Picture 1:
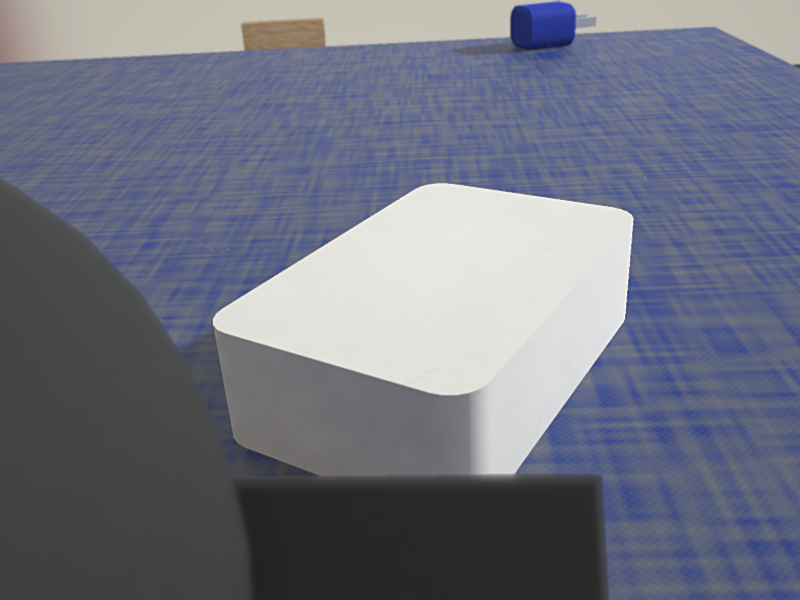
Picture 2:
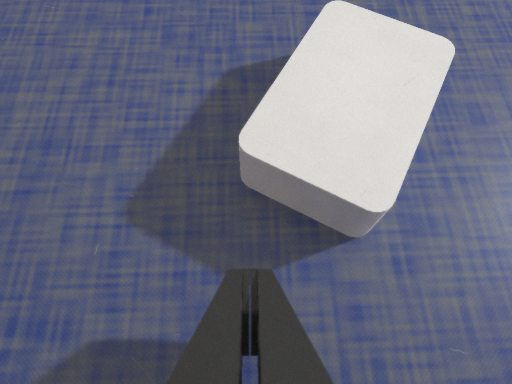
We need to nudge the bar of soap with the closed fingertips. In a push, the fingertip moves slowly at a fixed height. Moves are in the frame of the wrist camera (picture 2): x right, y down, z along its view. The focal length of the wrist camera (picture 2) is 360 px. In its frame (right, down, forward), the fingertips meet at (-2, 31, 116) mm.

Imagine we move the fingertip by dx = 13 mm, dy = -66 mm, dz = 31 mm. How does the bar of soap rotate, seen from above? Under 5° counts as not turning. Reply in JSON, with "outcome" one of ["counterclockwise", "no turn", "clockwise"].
{"outcome": "clockwise"}
